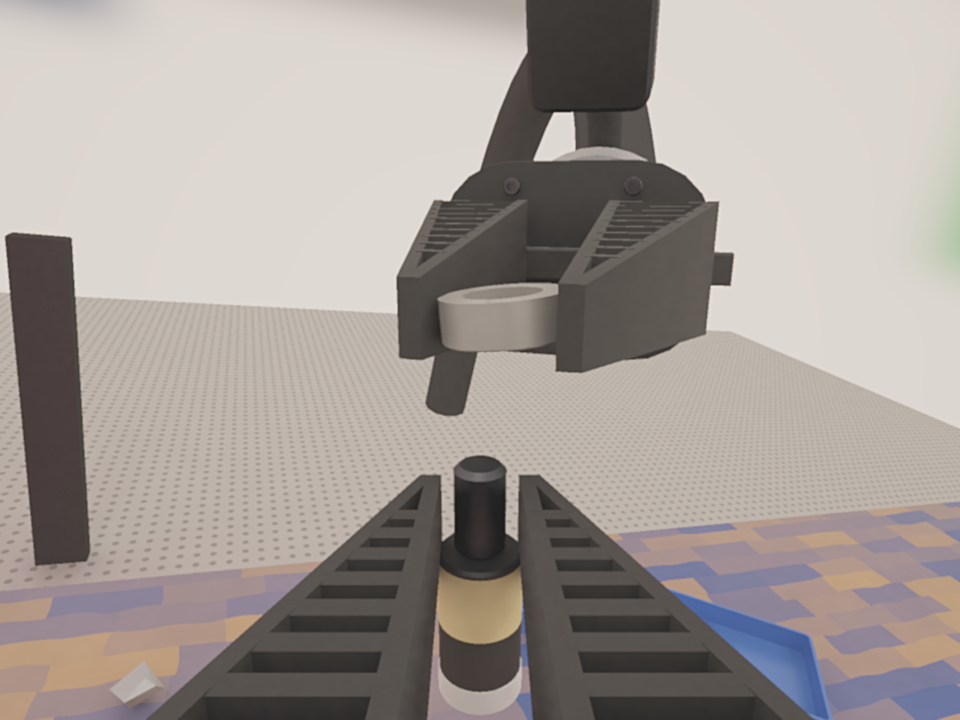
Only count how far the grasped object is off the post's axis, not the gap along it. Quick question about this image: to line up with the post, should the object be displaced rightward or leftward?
It should be displaced leftward.
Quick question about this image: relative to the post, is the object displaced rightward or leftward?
It's displaced rightward.
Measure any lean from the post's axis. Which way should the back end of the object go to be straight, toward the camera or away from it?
Toward the camera, by 2°.
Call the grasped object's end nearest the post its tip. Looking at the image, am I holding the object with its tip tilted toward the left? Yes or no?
No
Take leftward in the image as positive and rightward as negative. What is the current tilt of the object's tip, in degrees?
-5°
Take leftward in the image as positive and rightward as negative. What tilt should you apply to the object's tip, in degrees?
5°
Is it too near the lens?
No
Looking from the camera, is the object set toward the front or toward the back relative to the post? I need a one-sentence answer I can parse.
It is set toward the back.
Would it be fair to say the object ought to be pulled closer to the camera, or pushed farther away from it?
pulled
